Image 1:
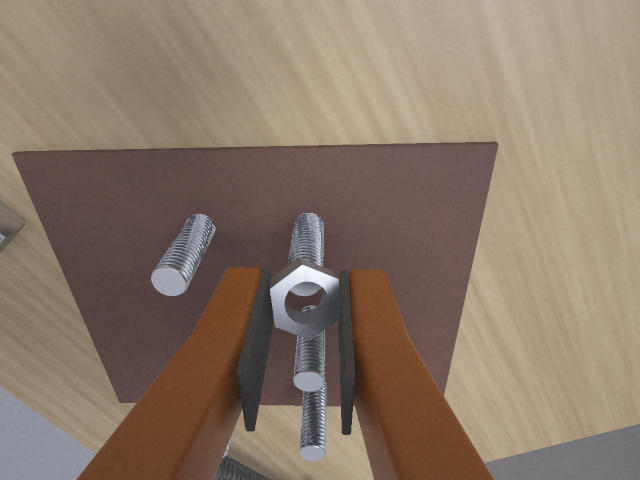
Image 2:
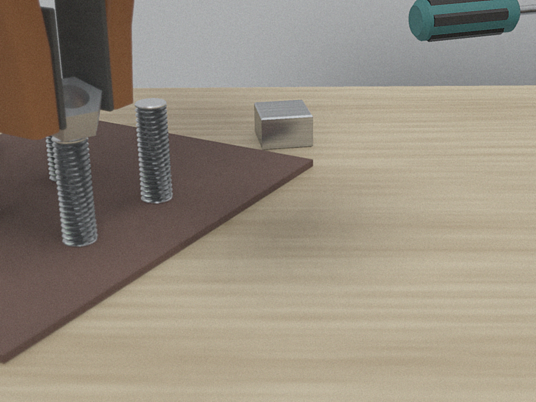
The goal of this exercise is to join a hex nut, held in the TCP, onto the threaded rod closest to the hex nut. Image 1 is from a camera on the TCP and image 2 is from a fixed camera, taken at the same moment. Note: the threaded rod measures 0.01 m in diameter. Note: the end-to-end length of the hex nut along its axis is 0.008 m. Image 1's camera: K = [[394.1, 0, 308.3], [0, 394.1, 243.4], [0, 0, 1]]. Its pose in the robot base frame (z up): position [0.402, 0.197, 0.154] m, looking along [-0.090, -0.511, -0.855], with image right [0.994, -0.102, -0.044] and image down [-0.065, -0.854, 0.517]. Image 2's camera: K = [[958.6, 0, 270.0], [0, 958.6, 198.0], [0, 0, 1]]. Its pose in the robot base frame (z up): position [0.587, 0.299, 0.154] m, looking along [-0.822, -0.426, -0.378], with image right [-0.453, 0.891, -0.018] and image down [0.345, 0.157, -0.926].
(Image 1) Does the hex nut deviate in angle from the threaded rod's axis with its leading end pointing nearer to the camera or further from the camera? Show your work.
Leading end at [303, 292]
10 mm back along its center line: [307, 305]
If it were straight, that would be at [300, 319]
The difference has a component of 12.1 px nearer to the camera
At about 3.33 px/mm, that's 12.1 / 3.33 = 3.6 mm
Its rear end leans asin(3.6 / 10) = 21° that way, so its leading end points further from the camera
So: Further

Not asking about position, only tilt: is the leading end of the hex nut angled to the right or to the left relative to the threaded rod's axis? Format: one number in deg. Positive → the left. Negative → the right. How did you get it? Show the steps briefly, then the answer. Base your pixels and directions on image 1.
Leading end at [303, 292]
10 mm back along its center line: [307, 305]
If it were straight, that would be at [300, 319]
The difference has a component of 5.5 px to the right
At about 4.35 px/mm, that's 5.5 / 4.35 = 1.3 mm
Its rear end leans asin(1.3 / 10) = 7° that way, so its leading end points to the left
So: +7
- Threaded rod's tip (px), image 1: [303, 282]
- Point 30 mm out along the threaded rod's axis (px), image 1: [295, 374]
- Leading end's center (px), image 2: [68, 121]
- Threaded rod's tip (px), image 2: [69, 135]
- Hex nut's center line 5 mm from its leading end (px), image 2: [69, 107]
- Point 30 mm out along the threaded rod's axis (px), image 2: [58, 26]
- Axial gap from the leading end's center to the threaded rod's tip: 4.0 mm
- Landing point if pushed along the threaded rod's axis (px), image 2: [69, 135]
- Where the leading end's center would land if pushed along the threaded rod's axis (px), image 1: [304, 282]

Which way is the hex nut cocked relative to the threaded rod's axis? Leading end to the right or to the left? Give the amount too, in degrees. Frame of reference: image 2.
Left, 8 deg

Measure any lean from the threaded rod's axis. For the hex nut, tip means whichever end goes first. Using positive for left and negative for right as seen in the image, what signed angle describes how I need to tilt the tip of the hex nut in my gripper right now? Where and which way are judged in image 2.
-8°

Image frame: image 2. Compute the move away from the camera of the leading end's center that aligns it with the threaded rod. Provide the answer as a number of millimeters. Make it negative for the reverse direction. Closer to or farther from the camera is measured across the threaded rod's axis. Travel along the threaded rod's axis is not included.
0.0
